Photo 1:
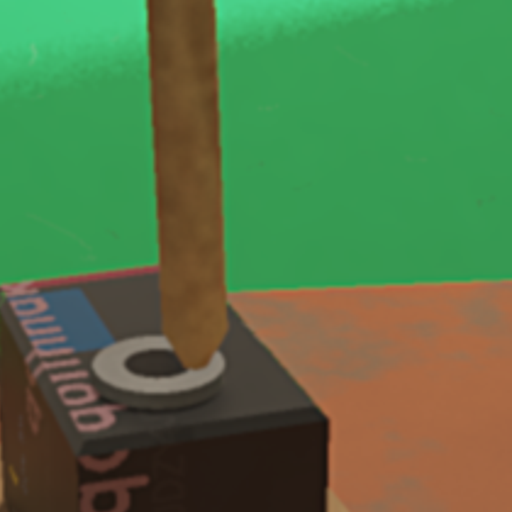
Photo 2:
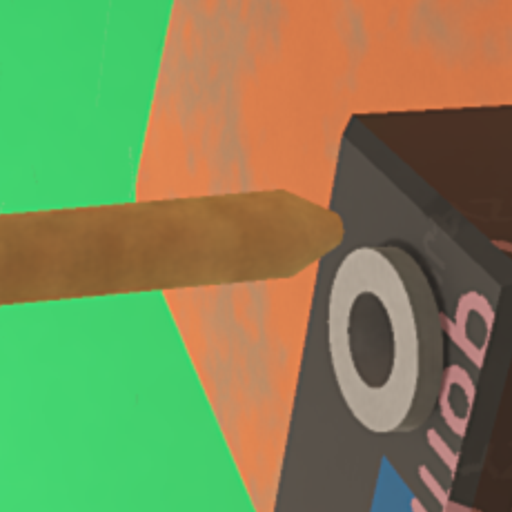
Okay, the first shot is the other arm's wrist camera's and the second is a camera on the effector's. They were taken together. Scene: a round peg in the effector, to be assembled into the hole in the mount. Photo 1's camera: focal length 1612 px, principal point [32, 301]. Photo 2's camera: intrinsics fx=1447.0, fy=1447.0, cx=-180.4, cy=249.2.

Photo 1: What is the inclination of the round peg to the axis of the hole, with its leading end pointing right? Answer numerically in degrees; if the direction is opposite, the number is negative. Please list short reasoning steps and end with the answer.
Leading end at [196, 365]
30 mm back along its center line: [185, 122]
If it were straight, that would be at [194, 122]
The difference has a component of 8.3 px left
At about 8.99 px/mm, that's 8.3 / 8.99 = 0.9 mm
Its tail end leans asin(0.9 / 30) = 2° that way, so its leading end points right
Answer: +2
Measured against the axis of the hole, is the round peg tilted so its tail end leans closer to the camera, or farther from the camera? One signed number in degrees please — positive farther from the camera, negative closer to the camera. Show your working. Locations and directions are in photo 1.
If it were straight, the round peg would be seen about 64° from end-on
It's seen about 65° from end-on
Its tail end leans 65 - 64 = 1° farther from the camera, so its leading end points closer to the camera
Answer: +1
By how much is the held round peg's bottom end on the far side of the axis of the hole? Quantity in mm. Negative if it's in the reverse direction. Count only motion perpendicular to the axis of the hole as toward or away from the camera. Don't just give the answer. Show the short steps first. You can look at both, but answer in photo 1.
Photo 1: leading end at [196, 365], hole at [158, 363]
Photo 2: leading end at [335, 228], hole at [370, 339]
Let g be the gap along the axis, d the offset away from photo 1's camera, and s the offset to the right in photo 1
s ≈ 4.6 mm
In photo 1 it looks -0.3 mm out along the axis: 0.9 g + 0.43 d - 0.01 s = -0.3
In photo 2 it looks -9.8 mm across the axis (down is positive): 0.63 d - 0.78 s = -9.8
Solving: g = 4.4 mm, d = -9.9 mm
Answer: -9.9
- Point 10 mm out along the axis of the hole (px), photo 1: [156, 290]
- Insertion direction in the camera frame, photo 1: [0.05, 0.92, 0.39]
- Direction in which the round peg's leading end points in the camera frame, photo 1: [0.08, 0.92, 0.39]
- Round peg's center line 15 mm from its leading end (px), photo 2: [169, 244]
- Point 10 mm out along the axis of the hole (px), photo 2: [263, 348]
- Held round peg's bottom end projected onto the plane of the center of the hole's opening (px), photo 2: [384, 225]
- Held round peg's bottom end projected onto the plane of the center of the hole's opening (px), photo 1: [196, 398]
